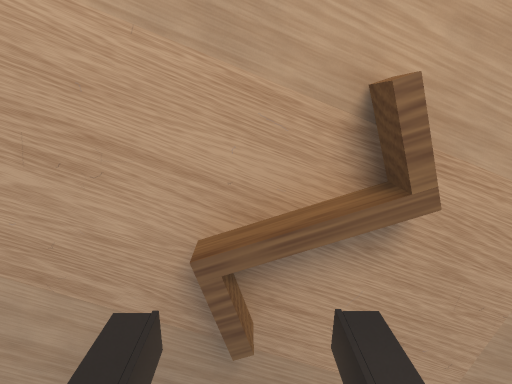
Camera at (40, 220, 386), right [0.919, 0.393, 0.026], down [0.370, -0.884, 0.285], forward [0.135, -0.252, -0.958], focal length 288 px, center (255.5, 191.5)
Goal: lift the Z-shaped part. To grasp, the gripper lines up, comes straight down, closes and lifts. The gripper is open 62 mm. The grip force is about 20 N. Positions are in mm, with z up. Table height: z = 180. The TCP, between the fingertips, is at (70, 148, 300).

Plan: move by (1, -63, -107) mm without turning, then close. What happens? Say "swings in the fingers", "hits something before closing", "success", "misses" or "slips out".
success
